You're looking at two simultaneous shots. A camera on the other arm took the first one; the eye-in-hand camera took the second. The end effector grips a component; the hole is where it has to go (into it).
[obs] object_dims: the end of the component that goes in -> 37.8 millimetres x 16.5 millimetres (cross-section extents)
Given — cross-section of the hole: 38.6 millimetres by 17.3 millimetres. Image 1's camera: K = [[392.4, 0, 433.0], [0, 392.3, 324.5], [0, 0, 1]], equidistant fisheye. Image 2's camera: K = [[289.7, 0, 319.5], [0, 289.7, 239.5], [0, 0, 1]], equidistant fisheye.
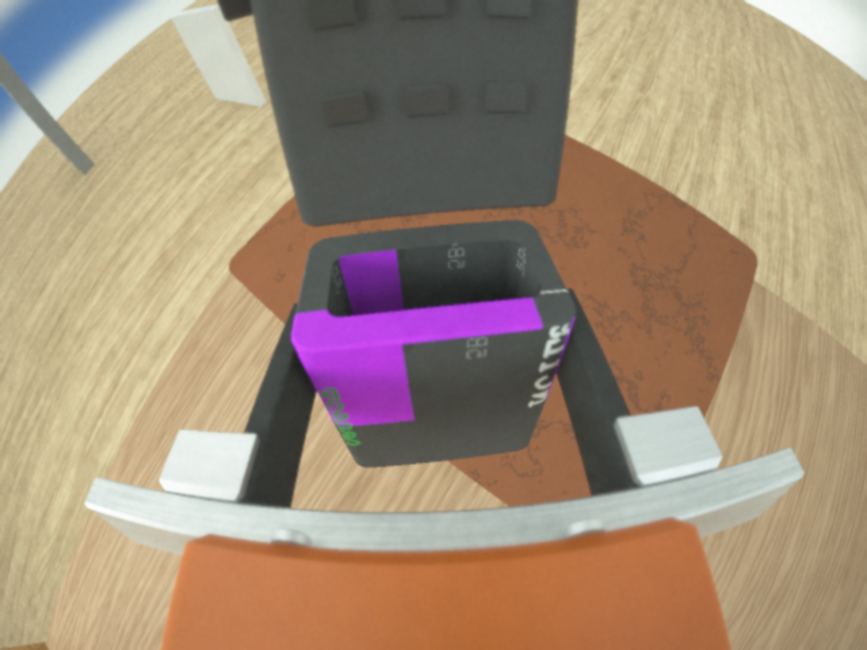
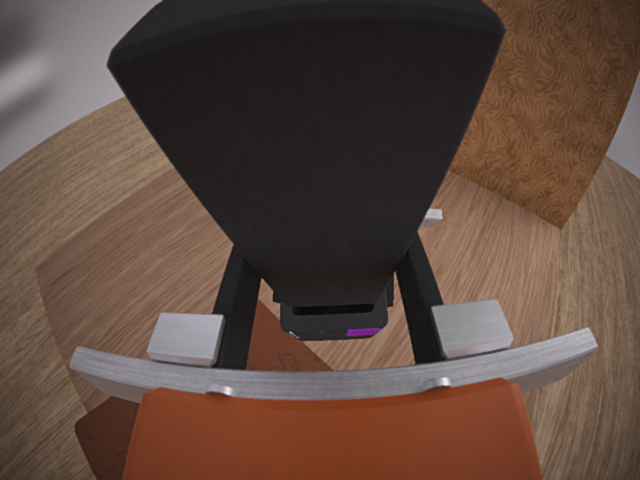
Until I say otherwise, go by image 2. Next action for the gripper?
It's lined up and straight, so slide it straight in.

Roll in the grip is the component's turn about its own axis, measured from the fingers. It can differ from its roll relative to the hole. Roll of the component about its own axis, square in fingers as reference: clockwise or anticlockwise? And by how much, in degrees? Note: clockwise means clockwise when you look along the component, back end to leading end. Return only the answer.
0.0 deg
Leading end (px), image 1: [427, 189]
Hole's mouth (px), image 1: [432, 274]
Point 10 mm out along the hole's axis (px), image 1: [429, 229]
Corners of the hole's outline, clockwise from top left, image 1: [333, 257], [520, 239], [546, 296], [325, 319]
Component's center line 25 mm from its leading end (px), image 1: [417, 29]
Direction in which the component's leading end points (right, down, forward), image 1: [0.04, 0.67, 0.74]
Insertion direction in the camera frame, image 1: [0.04, 0.67, 0.74]
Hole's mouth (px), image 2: [331, 295]
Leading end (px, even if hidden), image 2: [330, 286]
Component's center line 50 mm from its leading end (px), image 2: [324, 231]
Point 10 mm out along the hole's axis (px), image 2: [331, 290]
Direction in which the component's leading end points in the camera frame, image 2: [0.06, 0.41, 0.91]
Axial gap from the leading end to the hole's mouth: 17.6 mm
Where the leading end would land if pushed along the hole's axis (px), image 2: [331, 295]
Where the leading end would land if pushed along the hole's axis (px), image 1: [432, 274]
